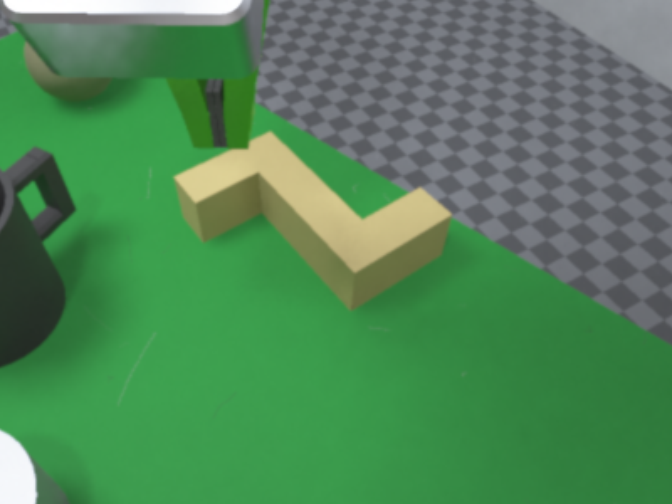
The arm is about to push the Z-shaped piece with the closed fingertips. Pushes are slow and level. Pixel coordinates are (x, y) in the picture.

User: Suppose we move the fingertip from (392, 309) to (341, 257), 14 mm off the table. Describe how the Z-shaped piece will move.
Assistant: It slides along with almost no turn.
